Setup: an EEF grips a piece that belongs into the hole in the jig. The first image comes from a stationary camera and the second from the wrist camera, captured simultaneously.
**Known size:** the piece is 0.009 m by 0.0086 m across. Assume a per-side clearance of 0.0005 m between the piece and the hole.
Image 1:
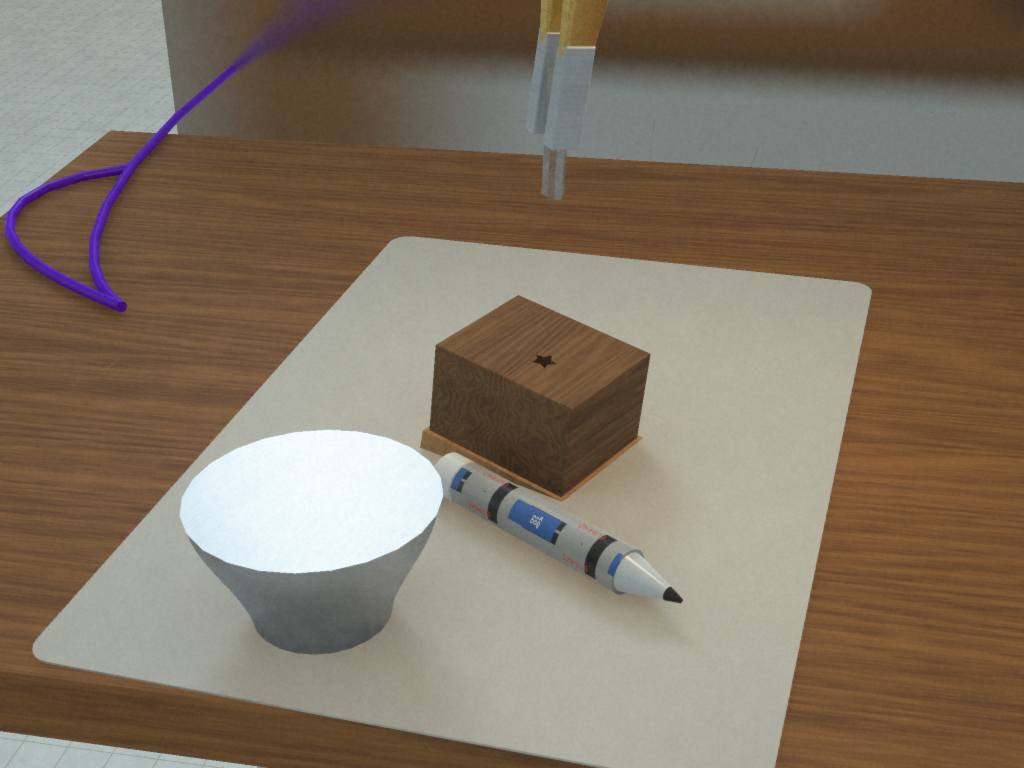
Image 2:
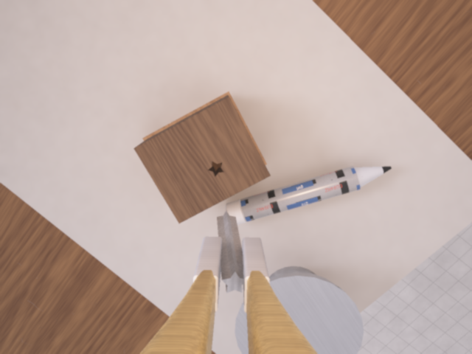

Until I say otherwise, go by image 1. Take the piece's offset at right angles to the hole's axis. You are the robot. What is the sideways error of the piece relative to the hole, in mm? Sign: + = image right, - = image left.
-4 mm

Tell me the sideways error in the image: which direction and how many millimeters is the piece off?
Left, 4 mm

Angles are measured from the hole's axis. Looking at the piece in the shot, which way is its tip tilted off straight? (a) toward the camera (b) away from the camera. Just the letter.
b

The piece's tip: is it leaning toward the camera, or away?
away

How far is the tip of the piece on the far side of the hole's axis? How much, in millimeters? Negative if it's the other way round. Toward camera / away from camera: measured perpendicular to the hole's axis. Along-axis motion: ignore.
-8
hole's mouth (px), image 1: (544, 360)
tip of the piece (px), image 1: (553, 195)
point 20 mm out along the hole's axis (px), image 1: (548, 320)
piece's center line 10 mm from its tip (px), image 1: (554, 173)
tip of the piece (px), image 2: (226, 219)
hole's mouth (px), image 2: (216, 168)
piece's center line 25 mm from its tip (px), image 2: (229, 244)
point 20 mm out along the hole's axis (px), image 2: (216, 175)
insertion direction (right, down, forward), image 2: [-0.04, -0.23, 0.97]
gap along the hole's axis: 82 mm
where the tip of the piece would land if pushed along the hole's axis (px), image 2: (224, 179)
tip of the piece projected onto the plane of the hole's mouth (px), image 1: (533, 370)
